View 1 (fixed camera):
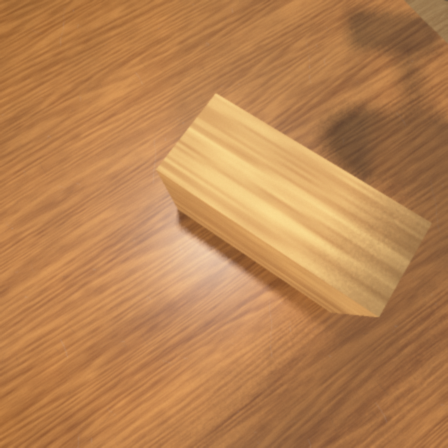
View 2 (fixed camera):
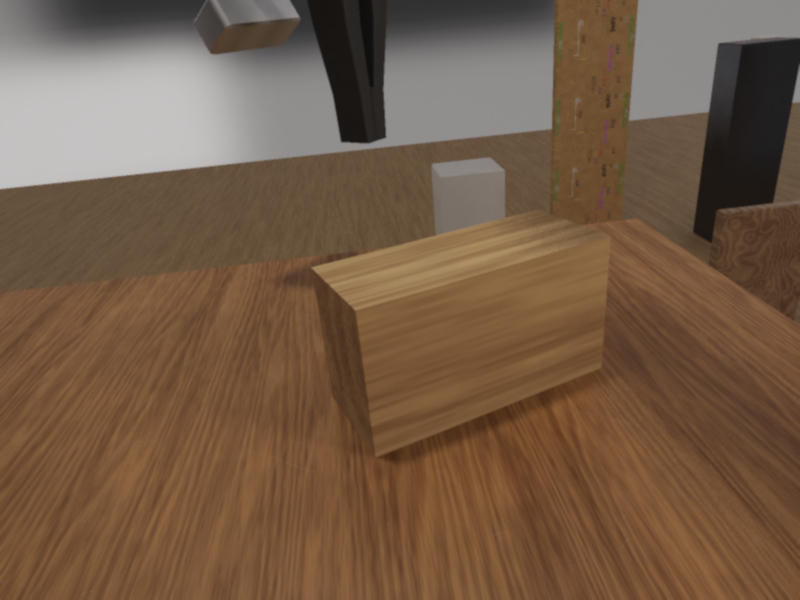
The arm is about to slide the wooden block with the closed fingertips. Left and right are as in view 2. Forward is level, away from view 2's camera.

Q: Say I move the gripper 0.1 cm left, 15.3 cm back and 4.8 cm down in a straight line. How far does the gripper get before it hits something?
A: About 13.0 cm
